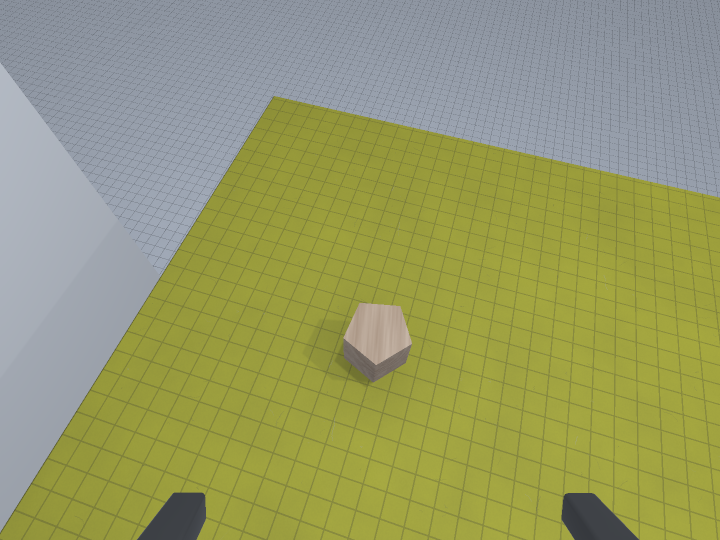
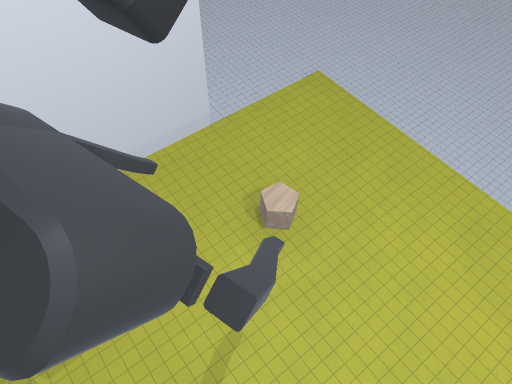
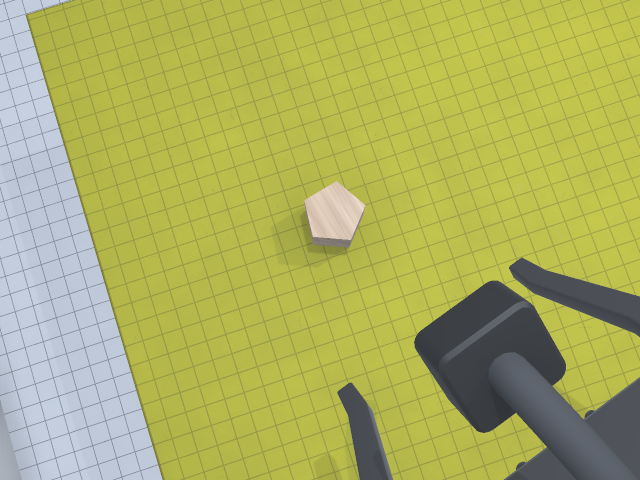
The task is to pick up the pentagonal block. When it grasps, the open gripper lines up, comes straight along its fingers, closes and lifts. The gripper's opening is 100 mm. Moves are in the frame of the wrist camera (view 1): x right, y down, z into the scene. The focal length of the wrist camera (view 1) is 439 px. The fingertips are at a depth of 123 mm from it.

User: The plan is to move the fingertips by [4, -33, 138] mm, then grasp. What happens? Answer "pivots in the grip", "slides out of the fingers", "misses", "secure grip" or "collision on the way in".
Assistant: secure grip

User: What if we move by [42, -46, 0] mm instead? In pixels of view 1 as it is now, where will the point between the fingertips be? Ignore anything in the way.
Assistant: [536, 343]

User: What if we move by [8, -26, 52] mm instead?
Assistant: [397, 370]

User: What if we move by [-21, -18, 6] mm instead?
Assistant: [314, 435]
